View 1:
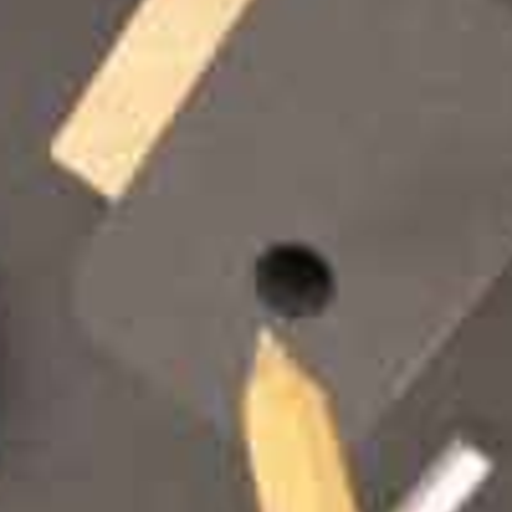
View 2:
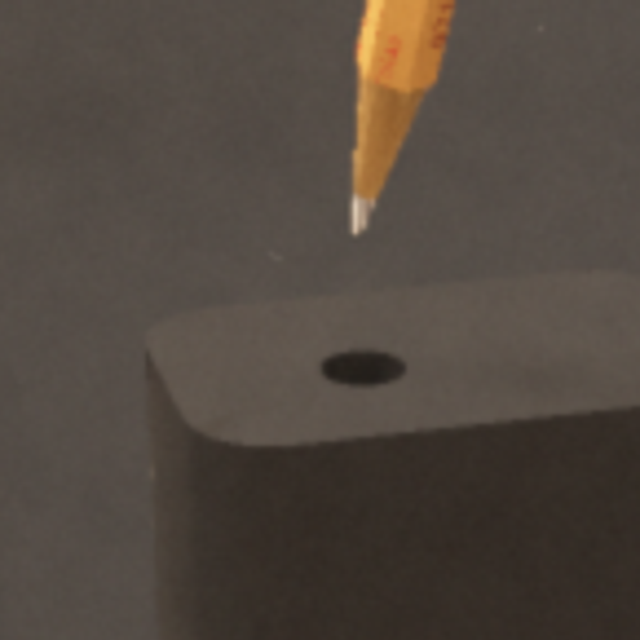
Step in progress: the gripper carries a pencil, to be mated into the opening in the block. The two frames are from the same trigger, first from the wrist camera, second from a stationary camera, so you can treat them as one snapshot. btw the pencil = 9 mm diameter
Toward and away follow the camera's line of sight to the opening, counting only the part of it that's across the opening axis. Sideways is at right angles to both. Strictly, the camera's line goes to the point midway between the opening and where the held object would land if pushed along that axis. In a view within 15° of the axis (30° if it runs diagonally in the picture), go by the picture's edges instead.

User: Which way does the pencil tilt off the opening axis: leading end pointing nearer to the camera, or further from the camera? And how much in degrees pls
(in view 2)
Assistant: further, 9°
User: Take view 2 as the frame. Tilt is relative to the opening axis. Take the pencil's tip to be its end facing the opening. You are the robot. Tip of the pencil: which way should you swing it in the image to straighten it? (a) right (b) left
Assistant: a
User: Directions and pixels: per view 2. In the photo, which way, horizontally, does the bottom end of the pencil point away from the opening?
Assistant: Left
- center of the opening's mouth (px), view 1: [294, 282]
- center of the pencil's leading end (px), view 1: [265, 334]
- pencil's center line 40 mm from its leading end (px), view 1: [303, 492]
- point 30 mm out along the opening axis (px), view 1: [251, 385]
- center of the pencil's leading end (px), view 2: [357, 232]
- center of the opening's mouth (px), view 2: [362, 368]
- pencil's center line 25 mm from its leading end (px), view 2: [405, 26]
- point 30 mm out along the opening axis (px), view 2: [362, 110]
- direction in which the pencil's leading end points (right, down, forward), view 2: [-0.21, 0.69, 0.70]
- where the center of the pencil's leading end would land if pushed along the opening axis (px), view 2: [357, 366]
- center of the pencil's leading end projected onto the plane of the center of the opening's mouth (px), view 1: [287, 281]
